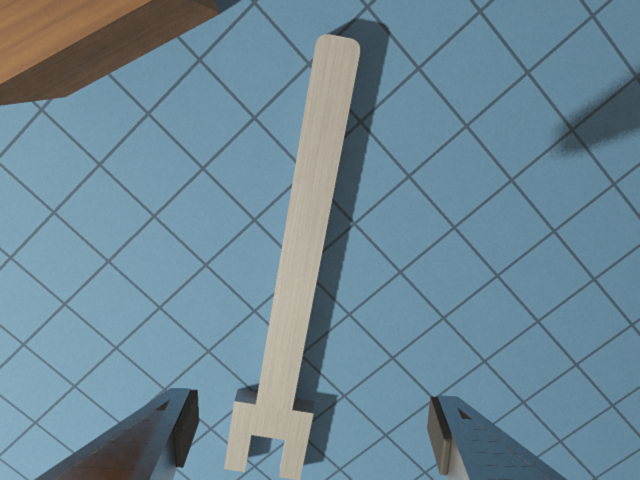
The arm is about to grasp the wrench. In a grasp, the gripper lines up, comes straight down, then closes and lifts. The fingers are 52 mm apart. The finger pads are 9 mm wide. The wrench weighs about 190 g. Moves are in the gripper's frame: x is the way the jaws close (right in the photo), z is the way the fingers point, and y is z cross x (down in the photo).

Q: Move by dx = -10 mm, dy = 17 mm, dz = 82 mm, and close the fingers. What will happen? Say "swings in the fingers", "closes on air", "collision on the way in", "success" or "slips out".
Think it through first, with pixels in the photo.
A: Open fingertips: (220, 313) and (357, 317)
Their height above the table: 5 mm
Way in: clear.
The fingers overlap it by 3 mm from their tips.
Width at the pads: 15 mm
Once gripped, the pads press on it about 5° from head-on.
Weight: about 190 g
Center of mass: (292, 299), 6 mm horizontally from the middle of where it's gripped
The pads can hold that.
Answer: success

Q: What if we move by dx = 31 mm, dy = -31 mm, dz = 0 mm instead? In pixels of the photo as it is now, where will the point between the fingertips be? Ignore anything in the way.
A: (466, 285)

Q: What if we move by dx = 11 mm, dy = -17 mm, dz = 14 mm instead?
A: (361, 313)

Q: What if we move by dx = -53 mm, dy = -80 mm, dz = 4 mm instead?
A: (44, 24)

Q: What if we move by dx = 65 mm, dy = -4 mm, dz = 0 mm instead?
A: (602, 400)
